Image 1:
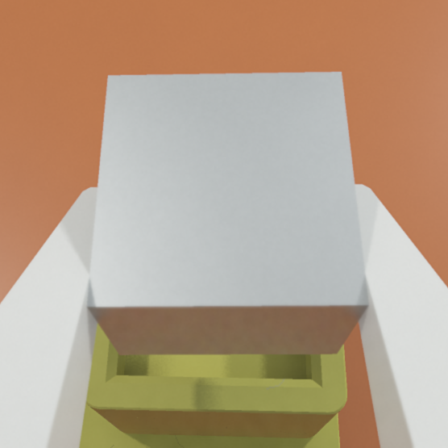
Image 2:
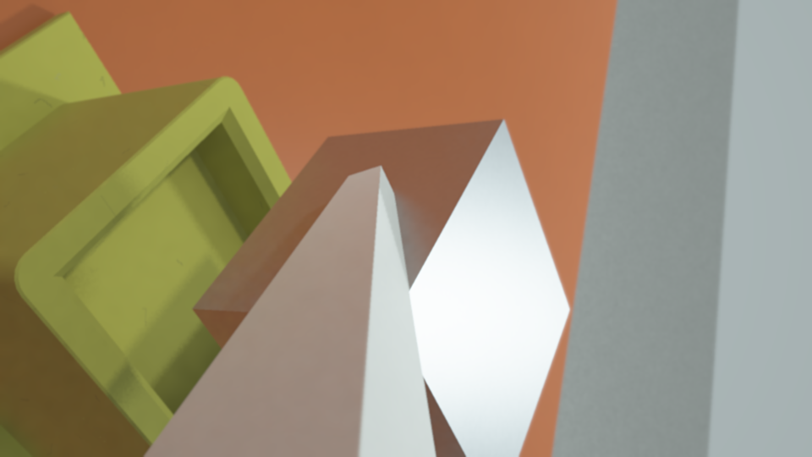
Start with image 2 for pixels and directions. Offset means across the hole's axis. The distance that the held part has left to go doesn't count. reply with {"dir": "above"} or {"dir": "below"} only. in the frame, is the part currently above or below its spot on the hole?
{"dir": "below"}

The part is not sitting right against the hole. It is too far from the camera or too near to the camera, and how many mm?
Too far from the camera, by 0.8 mm.

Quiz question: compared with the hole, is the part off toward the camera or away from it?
Away from it
